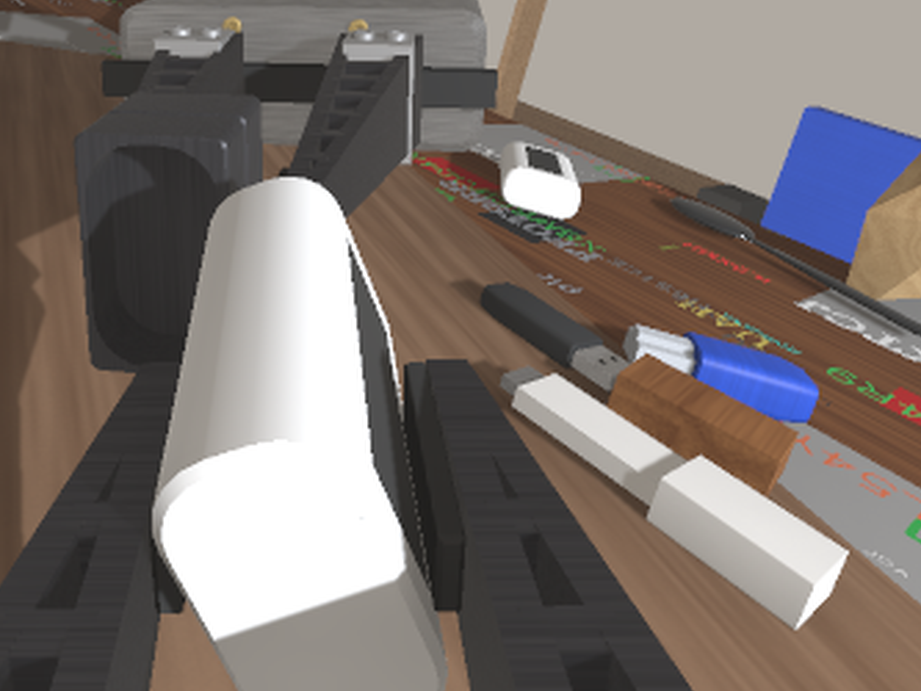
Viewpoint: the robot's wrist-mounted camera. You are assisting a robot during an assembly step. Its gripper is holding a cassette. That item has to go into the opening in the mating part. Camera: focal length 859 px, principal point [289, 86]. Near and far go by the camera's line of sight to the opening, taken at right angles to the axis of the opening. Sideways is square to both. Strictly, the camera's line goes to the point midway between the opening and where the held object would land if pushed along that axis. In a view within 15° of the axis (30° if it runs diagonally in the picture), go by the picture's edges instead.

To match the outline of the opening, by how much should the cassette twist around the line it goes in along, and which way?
Clockwise, 20°.

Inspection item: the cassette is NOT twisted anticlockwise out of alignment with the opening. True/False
False

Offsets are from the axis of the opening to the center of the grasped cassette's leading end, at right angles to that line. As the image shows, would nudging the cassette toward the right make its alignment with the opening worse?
Yes

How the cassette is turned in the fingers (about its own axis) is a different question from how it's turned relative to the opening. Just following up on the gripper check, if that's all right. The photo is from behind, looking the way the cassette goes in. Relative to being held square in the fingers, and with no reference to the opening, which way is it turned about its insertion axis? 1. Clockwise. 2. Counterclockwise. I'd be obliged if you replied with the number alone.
2

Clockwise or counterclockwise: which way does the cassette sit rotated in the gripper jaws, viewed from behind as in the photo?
Counterclockwise

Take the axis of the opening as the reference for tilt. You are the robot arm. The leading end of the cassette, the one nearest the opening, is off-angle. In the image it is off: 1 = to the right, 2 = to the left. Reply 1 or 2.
2

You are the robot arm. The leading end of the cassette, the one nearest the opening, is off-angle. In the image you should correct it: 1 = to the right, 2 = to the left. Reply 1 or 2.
1
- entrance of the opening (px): [154, 261]
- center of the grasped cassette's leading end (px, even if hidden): [301, 284]
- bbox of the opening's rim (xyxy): [85, 145, 223, 369]
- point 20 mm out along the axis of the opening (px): [98, 337]
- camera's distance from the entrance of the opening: 12.0 cm
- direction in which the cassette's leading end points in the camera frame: [0.01, -0.32, 0.95]
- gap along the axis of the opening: 3 mm
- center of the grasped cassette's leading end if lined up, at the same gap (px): [147, 271]
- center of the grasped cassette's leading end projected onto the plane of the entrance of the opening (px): [305, 273]
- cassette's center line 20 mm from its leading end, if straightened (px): [273, 371]
